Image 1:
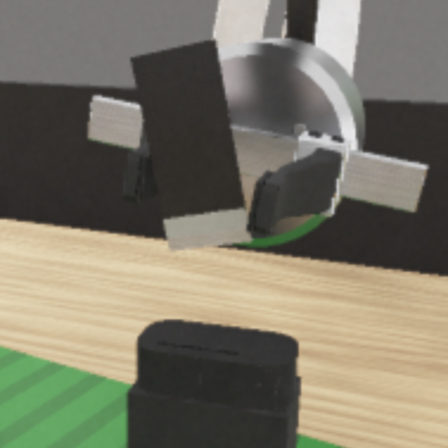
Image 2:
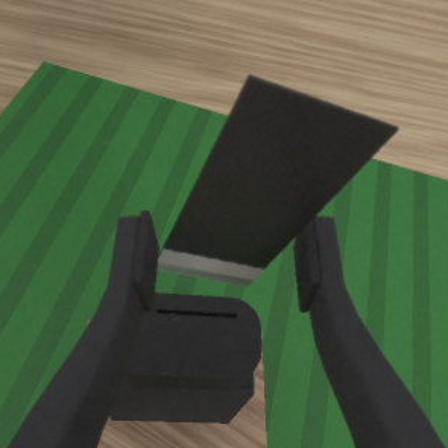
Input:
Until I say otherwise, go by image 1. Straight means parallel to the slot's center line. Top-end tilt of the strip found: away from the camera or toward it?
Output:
The top end is tilted 3° away from the camera.
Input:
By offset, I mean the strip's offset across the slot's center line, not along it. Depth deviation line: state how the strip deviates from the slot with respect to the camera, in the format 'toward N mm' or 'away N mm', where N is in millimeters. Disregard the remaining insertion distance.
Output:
away 3.2 mm
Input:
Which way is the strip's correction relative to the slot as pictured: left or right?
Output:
Left
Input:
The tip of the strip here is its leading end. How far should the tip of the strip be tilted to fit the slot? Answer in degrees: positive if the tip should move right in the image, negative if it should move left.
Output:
-12°
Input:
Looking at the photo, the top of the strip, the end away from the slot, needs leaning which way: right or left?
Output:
right
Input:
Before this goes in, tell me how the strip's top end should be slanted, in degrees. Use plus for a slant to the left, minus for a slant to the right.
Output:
-12°
